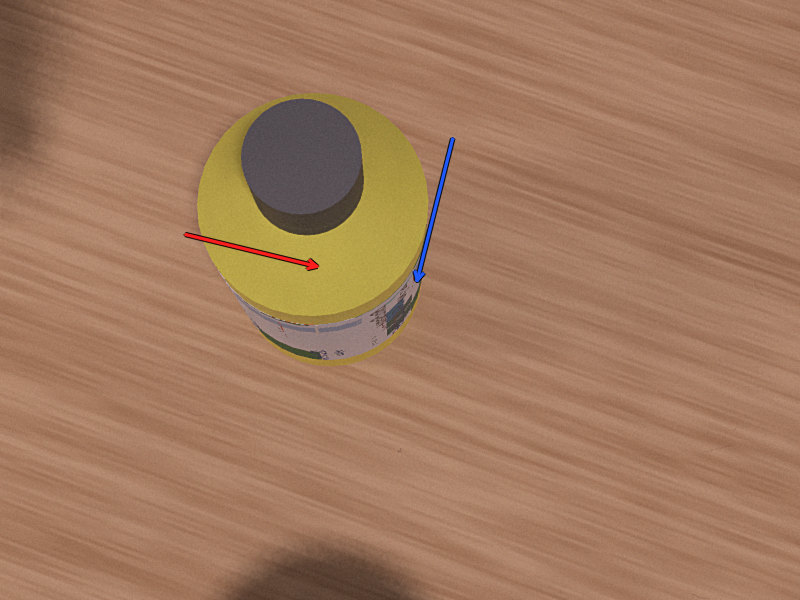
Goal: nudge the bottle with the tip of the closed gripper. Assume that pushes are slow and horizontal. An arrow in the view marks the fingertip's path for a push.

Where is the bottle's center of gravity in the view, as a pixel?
[321, 237]
